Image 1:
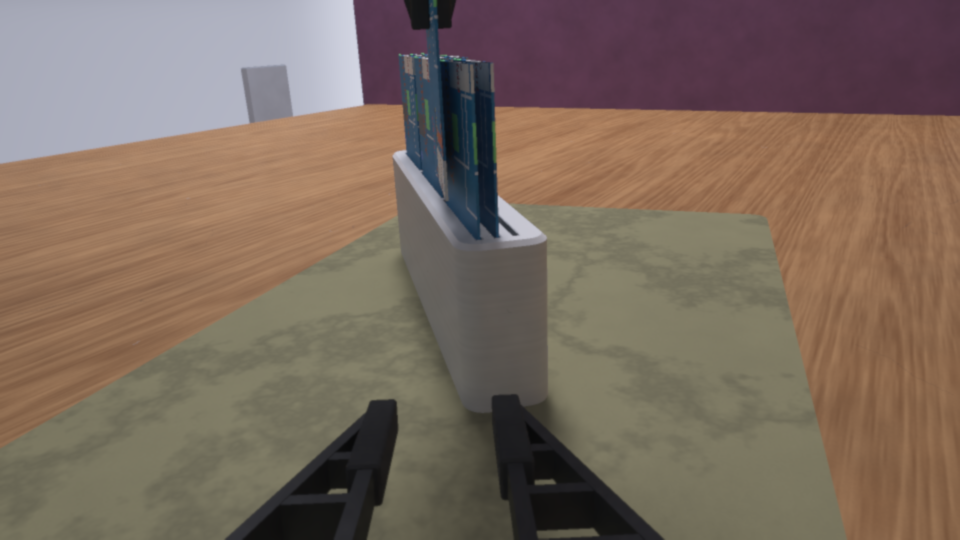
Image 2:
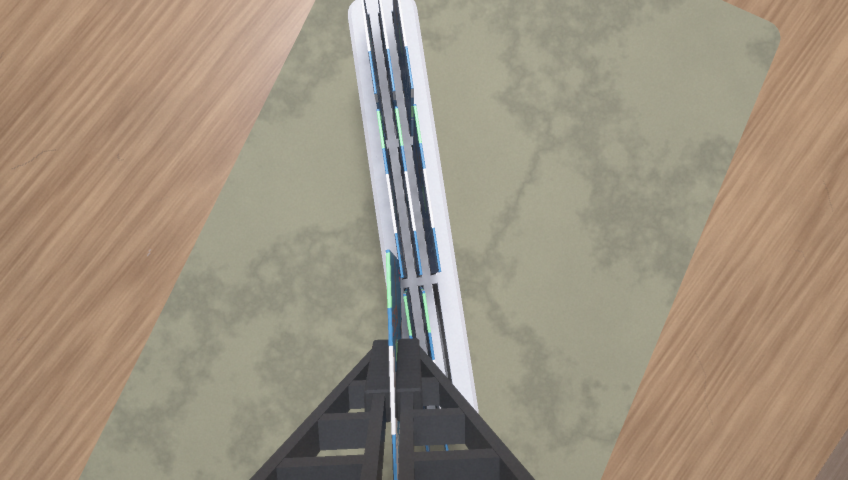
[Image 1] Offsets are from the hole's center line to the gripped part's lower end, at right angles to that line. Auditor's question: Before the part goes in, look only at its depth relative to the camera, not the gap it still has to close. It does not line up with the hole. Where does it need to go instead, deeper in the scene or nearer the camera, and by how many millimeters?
Nearer the camera, 8.3 mm
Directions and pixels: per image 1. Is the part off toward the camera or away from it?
away
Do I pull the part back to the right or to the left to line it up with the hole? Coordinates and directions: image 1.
right
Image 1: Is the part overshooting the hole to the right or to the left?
left
